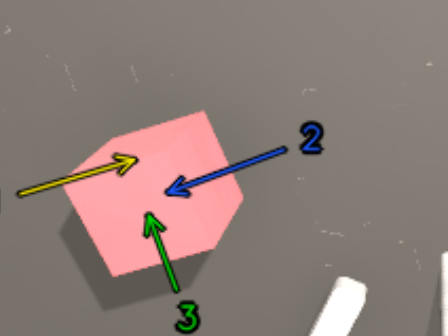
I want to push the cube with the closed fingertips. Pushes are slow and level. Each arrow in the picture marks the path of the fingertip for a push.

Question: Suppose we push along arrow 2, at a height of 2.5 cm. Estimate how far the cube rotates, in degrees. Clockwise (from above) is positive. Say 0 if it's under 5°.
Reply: 0
